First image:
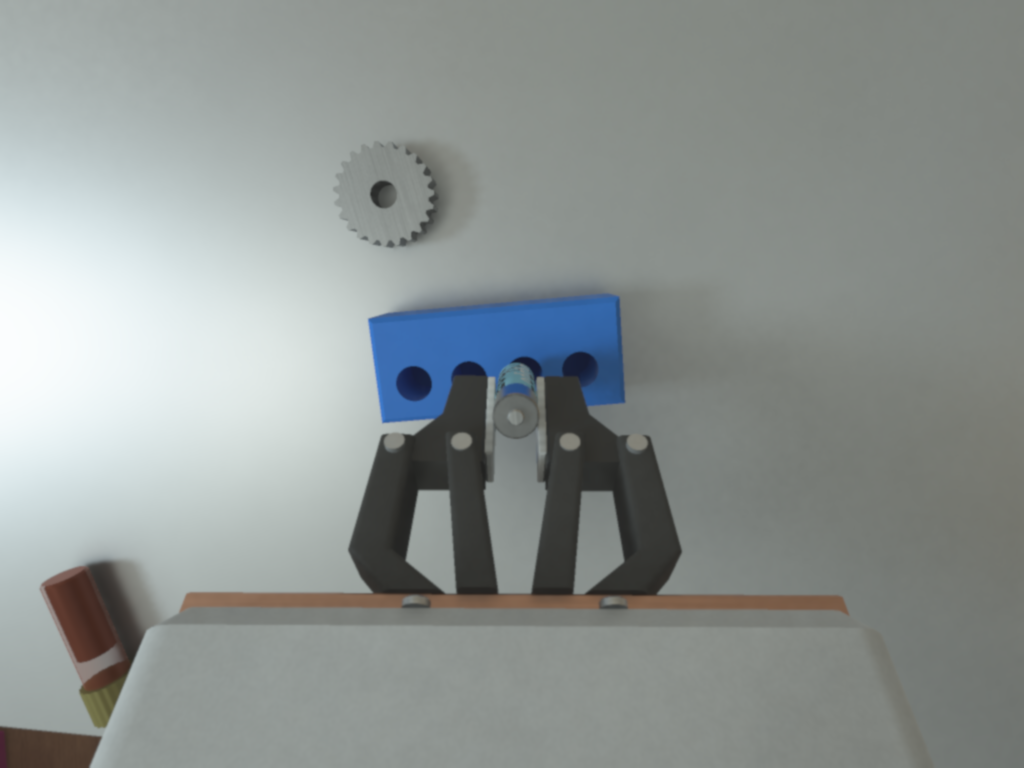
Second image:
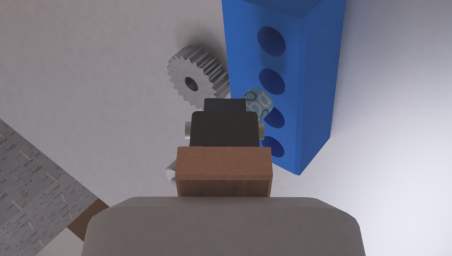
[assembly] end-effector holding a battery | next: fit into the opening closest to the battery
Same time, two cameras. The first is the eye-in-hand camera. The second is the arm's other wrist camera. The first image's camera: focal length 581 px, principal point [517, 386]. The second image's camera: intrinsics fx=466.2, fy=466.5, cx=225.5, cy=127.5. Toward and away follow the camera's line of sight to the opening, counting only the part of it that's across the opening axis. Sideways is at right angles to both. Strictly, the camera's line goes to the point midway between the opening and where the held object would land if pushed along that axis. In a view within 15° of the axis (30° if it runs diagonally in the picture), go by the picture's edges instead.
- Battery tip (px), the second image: [261, 99]
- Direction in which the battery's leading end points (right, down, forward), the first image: [0.00, -0.19, 0.98]
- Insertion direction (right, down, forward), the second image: [0.61, -0.60, 0.52]
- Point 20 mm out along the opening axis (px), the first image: [524, 387]
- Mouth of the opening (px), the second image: [271, 81]
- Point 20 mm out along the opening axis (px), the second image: [238, 115]
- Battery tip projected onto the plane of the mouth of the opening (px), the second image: [272, 87]
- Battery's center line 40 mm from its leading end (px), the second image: [186, 172]
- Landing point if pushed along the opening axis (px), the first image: [516, 376]
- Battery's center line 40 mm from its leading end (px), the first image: [515, 412]
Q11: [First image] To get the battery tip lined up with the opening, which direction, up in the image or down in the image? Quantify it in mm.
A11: Up, 1 mm
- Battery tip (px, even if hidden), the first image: [516, 380]
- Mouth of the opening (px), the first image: [524, 374]
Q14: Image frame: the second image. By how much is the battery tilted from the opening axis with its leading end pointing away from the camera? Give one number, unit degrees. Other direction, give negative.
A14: 1
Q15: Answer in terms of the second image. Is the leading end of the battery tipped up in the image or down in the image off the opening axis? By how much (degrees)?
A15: 0 deg
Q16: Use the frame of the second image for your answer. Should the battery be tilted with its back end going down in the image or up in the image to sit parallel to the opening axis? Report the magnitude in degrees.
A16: 0 deg
